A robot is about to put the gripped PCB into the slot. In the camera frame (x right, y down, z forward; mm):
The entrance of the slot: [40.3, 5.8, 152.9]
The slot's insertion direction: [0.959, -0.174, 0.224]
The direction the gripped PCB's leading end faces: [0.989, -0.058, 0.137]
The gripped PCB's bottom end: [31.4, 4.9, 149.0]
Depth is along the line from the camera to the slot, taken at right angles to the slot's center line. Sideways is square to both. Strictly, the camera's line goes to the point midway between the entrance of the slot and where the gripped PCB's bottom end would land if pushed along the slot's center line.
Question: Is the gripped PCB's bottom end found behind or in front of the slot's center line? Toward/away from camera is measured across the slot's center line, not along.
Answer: In front
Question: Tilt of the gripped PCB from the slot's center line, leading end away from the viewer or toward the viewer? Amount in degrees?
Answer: 4 degrees toward
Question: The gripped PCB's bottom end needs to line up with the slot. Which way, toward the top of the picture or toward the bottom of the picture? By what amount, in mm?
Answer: 2 mm down
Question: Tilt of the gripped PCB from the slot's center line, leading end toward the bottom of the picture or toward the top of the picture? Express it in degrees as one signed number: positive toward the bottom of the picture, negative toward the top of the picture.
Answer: 7
